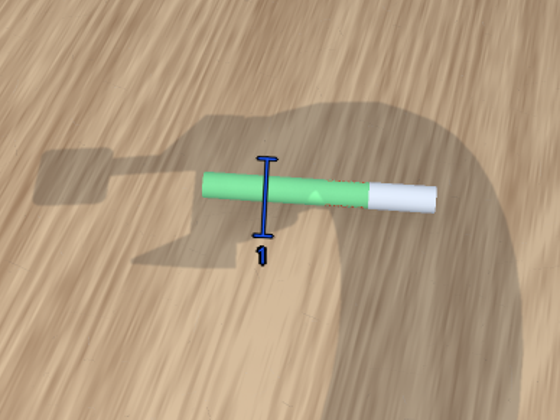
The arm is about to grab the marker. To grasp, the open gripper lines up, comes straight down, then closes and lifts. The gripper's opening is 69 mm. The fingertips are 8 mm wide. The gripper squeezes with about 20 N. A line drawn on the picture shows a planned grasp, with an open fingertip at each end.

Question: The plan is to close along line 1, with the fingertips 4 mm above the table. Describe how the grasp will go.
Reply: It's held firmly, and lifts cleanly.
